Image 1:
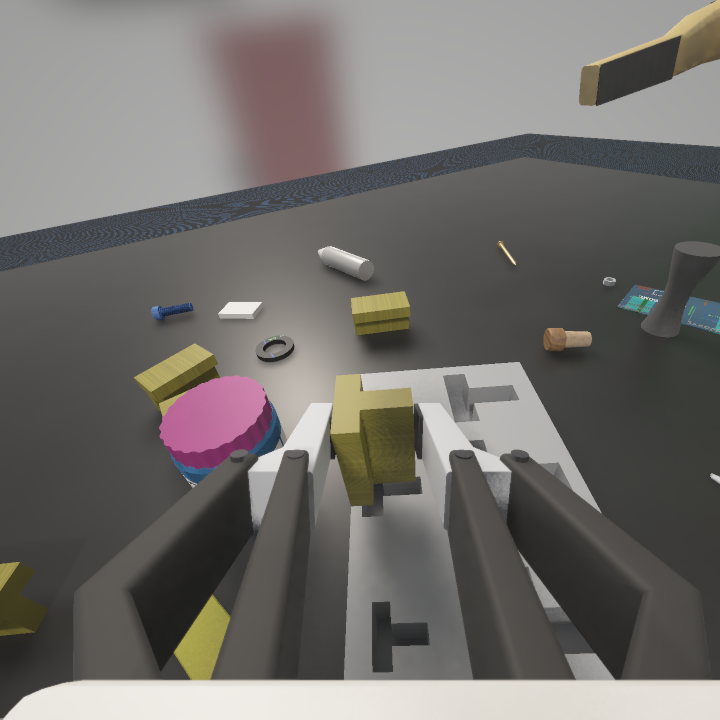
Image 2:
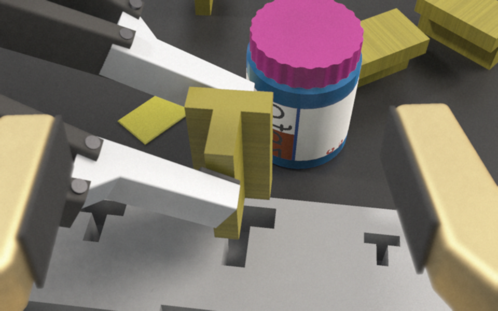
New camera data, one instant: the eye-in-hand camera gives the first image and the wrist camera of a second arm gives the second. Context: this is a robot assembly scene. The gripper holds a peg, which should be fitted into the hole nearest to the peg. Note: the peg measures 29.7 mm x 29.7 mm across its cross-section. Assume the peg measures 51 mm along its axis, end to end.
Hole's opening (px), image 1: (391, 486)
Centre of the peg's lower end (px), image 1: (383, 474)
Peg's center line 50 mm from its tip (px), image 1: (372, 402)
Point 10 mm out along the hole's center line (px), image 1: (390, 475)
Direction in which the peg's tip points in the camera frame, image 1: [0.11, 0.76, 0.65]
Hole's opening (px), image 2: (237, 234)
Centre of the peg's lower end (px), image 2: (231, 206)
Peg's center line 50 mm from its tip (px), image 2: (225, 123)
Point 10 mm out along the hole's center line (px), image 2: (237, 221)
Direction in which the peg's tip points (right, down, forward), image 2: [0.02, 0.63, 0.77]
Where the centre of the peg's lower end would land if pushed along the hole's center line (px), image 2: (232, 227)
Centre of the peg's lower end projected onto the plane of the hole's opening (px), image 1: (385, 492)

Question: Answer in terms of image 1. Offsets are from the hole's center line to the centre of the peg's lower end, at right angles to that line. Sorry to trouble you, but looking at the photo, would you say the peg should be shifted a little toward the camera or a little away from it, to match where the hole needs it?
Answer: away

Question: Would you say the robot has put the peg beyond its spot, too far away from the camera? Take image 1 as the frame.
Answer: No

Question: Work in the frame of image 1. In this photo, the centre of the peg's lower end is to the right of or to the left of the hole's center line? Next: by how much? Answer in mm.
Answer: Left, 3.4 mm

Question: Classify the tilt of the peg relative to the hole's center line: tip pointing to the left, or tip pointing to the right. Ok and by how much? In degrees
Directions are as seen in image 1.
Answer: 0°

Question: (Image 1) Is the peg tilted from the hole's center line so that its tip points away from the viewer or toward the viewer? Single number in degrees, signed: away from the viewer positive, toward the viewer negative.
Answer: 2

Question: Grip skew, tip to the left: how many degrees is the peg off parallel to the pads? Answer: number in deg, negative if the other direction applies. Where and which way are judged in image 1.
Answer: -6

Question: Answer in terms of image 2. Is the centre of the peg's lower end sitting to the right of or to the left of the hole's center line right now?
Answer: Left
